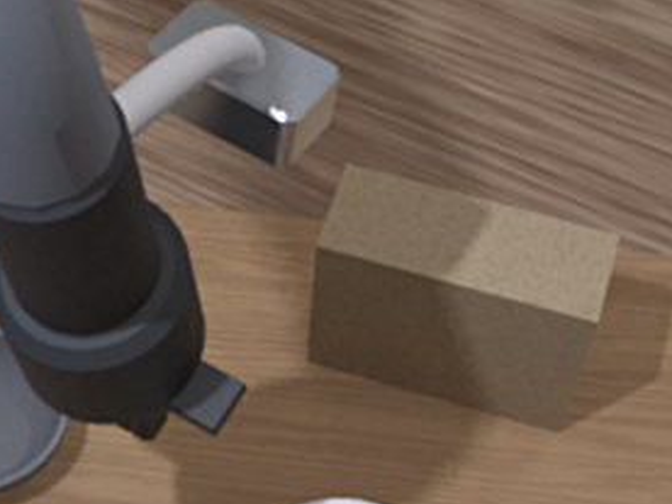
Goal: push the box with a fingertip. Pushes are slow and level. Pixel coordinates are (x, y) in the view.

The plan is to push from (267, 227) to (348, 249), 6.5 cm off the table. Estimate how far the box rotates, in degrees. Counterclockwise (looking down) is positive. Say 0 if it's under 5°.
0
